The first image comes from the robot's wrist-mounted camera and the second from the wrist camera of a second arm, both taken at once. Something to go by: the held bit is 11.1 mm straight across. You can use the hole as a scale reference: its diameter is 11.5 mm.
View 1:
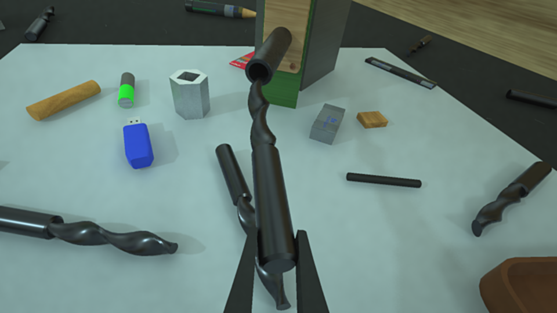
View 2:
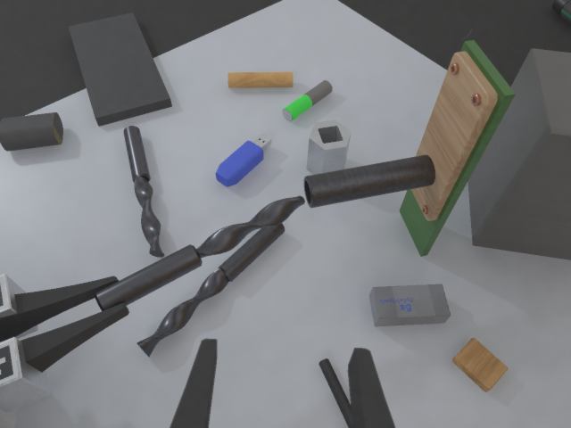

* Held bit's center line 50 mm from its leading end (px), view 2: (210, 247)
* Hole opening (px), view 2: (307, 192)
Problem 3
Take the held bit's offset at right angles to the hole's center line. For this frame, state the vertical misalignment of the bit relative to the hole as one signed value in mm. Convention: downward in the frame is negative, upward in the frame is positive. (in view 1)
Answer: -5 mm
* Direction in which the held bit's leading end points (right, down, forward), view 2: [0.84, -0.44, 0.32]
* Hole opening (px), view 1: (258, 73)
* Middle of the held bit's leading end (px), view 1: (256, 84)
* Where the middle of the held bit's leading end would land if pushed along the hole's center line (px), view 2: (307, 199)
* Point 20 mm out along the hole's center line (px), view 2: (267, 199)
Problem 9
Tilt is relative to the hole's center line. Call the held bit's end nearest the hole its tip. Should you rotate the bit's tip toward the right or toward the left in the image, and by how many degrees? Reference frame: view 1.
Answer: Toward the right, 19°
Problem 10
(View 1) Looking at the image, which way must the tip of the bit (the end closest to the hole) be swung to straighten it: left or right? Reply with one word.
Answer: right
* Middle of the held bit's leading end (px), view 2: (300, 200)
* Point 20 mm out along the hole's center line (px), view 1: (247, 89)
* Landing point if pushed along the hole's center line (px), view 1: (258, 82)
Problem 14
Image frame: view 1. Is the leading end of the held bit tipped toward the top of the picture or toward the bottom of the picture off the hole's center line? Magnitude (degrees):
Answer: Up, 2°
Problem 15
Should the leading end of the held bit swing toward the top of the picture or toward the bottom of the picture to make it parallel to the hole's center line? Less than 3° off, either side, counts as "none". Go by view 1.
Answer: none
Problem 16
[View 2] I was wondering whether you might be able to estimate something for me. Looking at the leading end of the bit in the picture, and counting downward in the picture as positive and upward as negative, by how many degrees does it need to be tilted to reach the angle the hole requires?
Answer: +16°
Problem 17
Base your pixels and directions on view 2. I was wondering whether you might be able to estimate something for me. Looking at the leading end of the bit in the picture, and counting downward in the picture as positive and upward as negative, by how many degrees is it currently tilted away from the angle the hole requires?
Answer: -16°
